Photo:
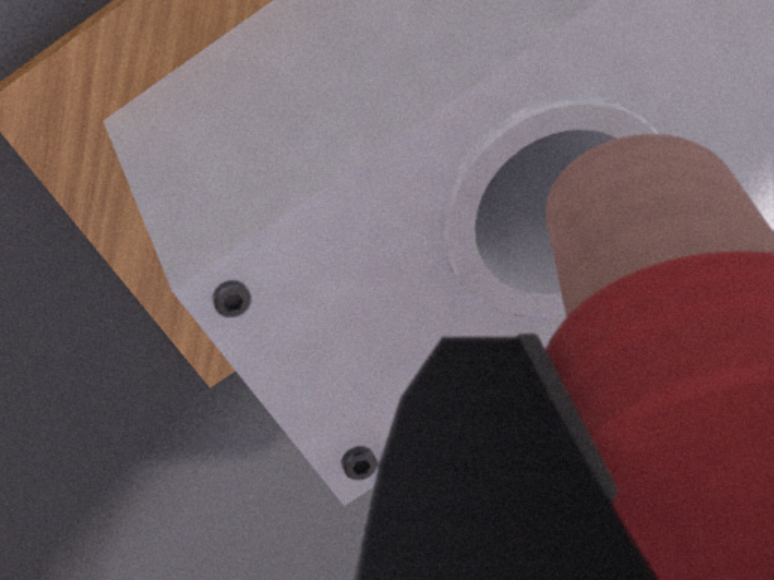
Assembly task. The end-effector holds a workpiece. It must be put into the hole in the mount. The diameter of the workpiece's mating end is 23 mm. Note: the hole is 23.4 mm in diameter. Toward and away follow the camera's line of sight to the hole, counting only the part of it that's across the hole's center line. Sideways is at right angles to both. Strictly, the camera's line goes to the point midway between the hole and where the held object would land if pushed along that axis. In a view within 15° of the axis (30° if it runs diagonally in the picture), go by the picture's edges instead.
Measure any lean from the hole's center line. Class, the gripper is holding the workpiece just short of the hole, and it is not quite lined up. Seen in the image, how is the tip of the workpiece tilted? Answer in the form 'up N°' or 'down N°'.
up 19°

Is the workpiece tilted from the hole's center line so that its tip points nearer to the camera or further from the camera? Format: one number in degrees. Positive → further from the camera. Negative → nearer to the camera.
8

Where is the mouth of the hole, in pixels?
[562, 214]

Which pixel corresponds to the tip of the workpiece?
[639, 208]

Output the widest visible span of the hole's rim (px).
187 px

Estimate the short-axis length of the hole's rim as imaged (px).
148 px

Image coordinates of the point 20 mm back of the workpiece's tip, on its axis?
[689, 321]

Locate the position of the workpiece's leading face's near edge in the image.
[579, 156]

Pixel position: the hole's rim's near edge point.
[500, 167]

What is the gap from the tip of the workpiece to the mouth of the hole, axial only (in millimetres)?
10.0 mm

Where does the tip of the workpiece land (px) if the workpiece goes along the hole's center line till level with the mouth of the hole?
[591, 173]

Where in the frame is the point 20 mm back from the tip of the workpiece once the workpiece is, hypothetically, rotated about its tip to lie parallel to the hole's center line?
[759, 293]

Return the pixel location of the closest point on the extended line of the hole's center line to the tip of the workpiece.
[607, 250]
